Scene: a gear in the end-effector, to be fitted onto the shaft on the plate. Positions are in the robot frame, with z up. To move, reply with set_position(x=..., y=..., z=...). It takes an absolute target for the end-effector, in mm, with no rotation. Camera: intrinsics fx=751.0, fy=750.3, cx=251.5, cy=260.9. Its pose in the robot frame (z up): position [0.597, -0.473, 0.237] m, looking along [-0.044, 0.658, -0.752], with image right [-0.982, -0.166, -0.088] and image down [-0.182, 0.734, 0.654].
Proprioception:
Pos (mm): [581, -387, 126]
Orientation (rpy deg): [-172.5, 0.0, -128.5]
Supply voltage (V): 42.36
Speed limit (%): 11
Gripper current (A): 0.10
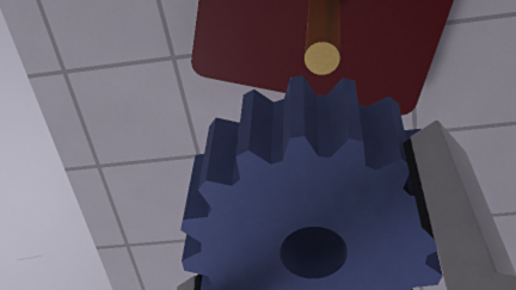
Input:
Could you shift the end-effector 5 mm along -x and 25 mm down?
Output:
set_position(x=576, y=-387, z=101)
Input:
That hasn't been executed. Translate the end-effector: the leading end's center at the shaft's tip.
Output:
set_position(x=579, y=-384, z=62)
